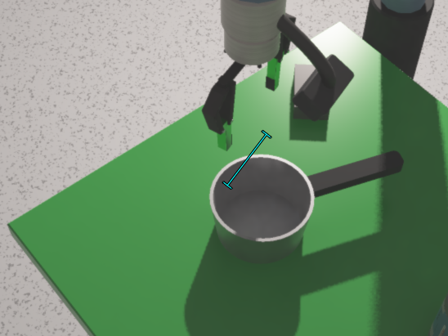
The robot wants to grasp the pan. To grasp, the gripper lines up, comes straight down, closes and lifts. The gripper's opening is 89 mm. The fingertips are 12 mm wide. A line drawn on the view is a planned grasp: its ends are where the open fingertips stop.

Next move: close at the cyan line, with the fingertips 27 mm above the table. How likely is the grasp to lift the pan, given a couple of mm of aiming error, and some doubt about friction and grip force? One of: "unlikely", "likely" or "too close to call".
unlikely
